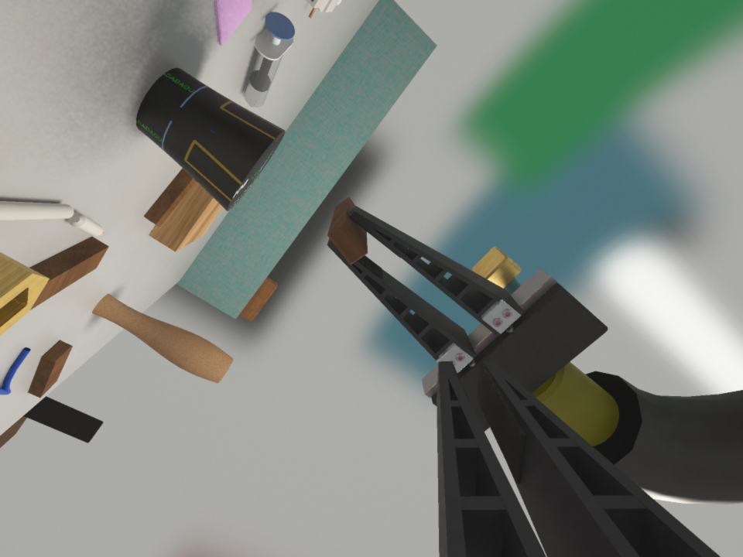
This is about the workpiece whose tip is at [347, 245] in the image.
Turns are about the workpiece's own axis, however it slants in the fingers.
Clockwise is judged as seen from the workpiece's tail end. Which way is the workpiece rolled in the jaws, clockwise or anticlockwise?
anticlockwise
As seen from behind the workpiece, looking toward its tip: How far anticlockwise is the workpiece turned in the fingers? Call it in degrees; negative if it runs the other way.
+16
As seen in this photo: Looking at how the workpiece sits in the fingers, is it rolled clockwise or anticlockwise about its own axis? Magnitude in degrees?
16° clockwise
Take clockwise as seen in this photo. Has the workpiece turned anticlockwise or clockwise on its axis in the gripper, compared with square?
clockwise
